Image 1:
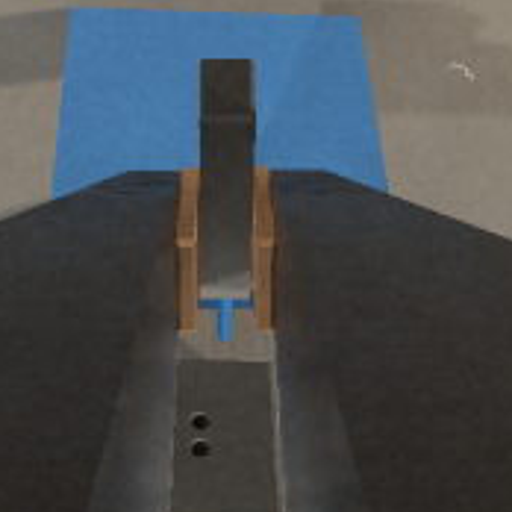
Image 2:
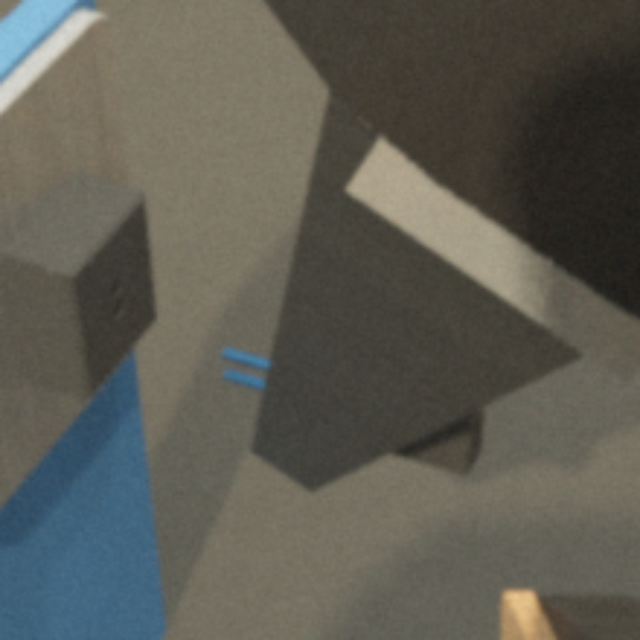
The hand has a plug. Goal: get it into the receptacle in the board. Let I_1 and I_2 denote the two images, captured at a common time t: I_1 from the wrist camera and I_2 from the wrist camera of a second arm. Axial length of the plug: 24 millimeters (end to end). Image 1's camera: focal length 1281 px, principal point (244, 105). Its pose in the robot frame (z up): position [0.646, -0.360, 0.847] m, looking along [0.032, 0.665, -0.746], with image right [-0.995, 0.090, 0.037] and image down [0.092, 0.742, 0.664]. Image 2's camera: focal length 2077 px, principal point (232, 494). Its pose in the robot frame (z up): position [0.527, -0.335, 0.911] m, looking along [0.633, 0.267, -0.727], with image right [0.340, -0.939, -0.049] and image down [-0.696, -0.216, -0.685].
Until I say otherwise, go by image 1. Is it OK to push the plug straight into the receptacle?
Not yet. Swing the plug's back end 2.9 degrees right, pivoting on its tip. Shift the plug 1 mm left and 2 mm toward the camera. Then guide it straight in.
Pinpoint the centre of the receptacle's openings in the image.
(200, 434)
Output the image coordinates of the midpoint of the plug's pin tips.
(224, 322)
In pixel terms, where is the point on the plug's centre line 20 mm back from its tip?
(226, 130)
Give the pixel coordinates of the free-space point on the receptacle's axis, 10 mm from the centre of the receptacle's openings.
(206, 358)
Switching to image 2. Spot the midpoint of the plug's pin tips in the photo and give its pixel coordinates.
(225, 363)
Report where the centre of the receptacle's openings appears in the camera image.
(117, 298)
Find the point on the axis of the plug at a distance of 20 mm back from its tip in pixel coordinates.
(434, 426)
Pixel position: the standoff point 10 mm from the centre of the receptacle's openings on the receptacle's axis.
(213, 331)
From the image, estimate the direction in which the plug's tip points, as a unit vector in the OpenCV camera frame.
[-0.90, -0.29, 0.33]
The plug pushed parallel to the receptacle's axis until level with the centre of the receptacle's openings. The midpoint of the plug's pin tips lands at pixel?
(112, 324)
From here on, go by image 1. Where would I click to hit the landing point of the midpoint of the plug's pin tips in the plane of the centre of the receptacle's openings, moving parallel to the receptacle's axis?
(215, 413)
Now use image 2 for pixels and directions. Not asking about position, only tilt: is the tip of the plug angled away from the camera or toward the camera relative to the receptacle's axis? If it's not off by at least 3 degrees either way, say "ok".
ok
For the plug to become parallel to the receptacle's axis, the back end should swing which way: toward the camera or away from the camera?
toward
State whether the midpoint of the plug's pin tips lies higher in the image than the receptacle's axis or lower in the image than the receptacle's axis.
lower
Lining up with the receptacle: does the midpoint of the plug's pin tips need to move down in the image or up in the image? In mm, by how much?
up, 2 mm
